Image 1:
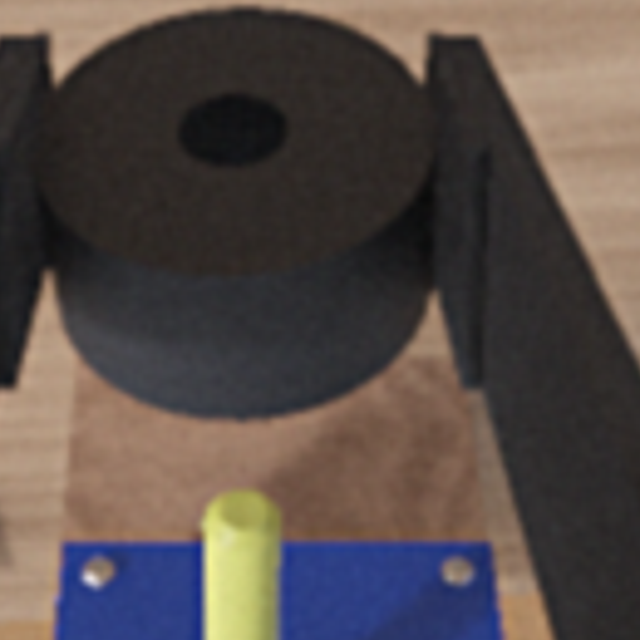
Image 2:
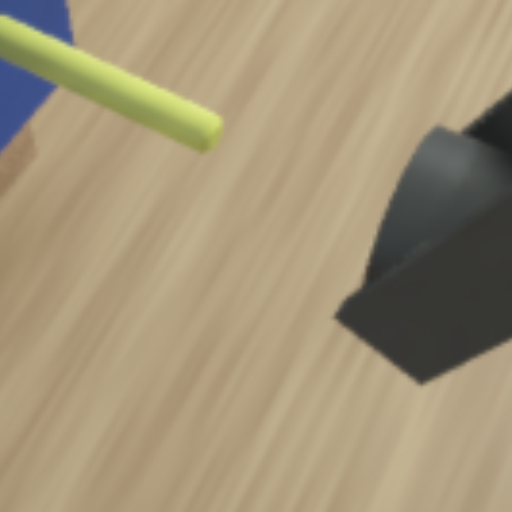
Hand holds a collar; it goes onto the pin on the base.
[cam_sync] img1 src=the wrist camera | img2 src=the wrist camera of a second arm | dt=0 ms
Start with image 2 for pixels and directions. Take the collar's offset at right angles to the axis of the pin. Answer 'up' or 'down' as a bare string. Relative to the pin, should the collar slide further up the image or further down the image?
down
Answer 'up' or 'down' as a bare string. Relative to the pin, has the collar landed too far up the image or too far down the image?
up
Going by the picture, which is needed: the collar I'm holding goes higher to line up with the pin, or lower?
lower
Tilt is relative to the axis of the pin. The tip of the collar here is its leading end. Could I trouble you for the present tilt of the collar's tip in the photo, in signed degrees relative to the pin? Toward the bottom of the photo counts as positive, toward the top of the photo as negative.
+3°
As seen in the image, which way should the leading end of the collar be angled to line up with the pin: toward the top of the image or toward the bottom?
top
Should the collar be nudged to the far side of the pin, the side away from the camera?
Yes
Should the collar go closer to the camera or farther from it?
Farther
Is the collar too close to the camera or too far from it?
Too close
